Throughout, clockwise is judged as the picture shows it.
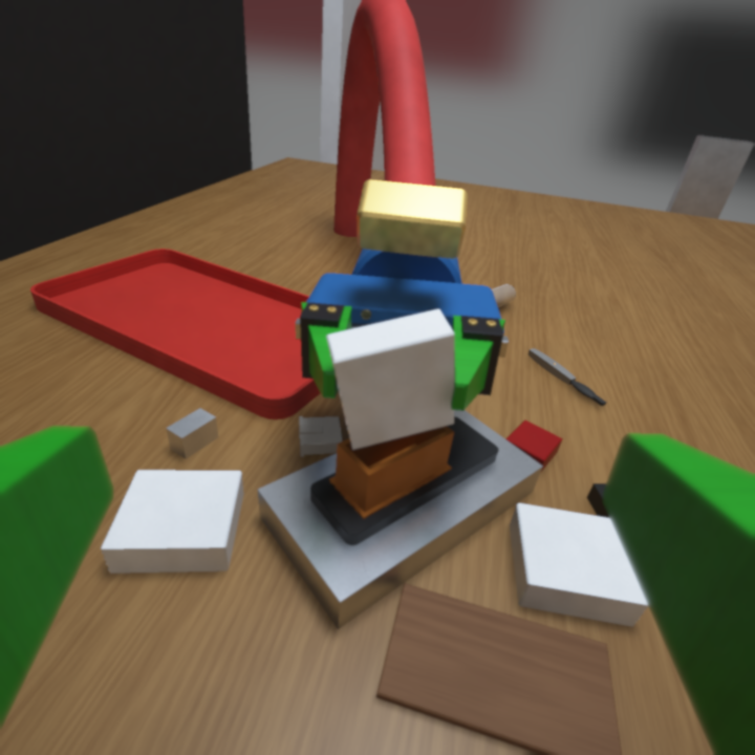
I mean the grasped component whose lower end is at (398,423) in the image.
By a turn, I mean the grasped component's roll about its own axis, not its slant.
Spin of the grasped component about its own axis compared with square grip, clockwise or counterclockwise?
counterclockwise
